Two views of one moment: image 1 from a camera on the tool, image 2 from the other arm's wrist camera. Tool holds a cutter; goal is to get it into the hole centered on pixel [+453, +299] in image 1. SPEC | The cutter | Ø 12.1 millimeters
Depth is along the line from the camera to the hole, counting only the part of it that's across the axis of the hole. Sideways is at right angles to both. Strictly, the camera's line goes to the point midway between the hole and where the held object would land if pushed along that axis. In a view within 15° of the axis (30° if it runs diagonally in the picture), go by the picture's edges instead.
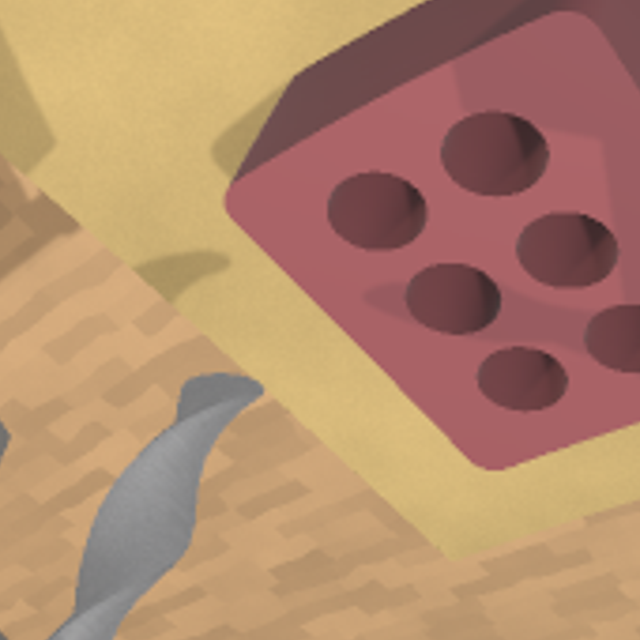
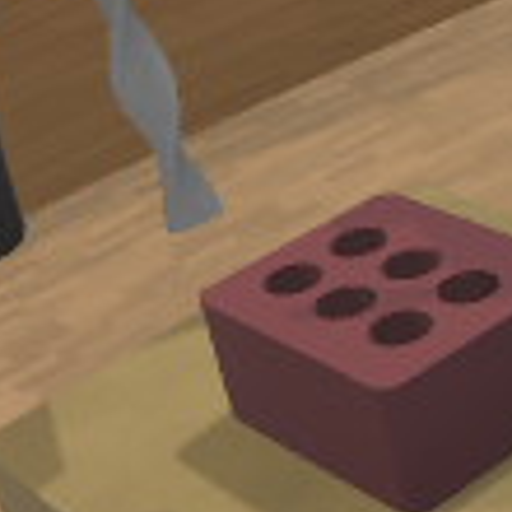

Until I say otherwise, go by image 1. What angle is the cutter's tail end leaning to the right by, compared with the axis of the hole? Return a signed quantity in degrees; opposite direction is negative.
-7

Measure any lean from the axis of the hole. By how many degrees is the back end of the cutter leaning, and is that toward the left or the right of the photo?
7°, toward the left.

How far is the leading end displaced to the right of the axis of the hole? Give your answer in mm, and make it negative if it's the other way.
-25.4
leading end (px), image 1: (222, 388)
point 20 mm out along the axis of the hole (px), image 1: (424, 395)
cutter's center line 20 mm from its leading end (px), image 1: (158, 500)
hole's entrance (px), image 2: (344, 302)
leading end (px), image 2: (195, 221)
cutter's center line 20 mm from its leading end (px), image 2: (161, 131)
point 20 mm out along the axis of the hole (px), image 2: (324, 215)
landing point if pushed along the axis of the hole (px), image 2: (222, 321)
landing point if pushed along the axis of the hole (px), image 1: (270, 276)
